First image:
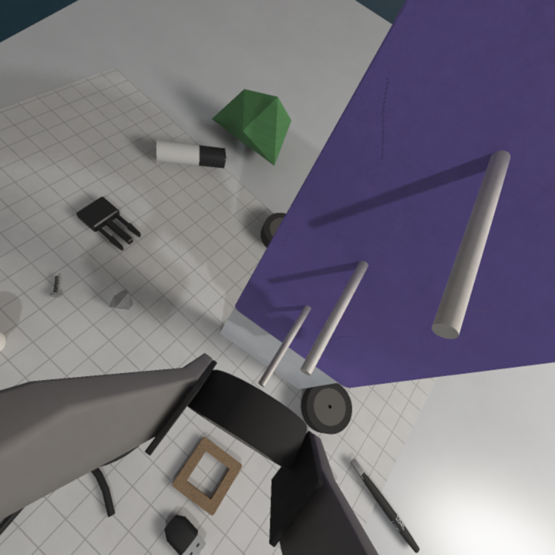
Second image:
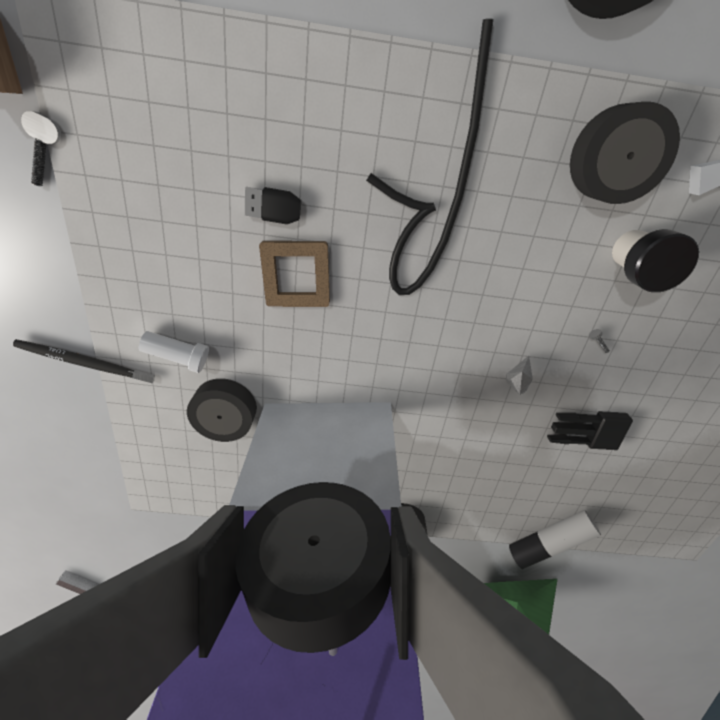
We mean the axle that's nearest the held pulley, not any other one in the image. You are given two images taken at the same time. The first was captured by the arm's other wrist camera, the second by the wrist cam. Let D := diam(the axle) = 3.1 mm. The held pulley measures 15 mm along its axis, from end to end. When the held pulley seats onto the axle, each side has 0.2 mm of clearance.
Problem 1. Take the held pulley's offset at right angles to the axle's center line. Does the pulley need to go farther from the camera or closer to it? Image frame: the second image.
Closer to the camera, by 1 mm.

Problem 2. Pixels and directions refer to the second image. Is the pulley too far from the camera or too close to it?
Too far from the camera, by 1 mm.

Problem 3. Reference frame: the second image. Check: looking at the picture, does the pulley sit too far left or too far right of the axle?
Too far left

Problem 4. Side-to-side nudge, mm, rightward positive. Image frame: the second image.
2 mm

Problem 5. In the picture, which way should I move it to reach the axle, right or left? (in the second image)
right

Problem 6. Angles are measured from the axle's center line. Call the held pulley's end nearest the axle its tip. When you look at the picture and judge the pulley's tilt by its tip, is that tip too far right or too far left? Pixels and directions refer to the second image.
The tip is too far right.

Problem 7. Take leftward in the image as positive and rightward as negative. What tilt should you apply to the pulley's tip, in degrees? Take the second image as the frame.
2°
